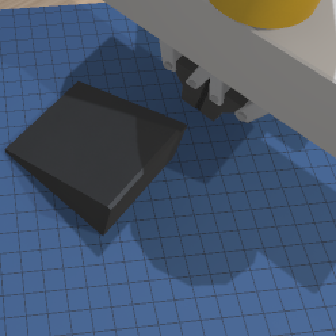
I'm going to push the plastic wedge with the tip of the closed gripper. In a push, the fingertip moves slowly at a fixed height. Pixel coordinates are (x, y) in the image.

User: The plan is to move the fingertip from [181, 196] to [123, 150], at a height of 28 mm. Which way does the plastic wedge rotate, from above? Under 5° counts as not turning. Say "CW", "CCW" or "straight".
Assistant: straight
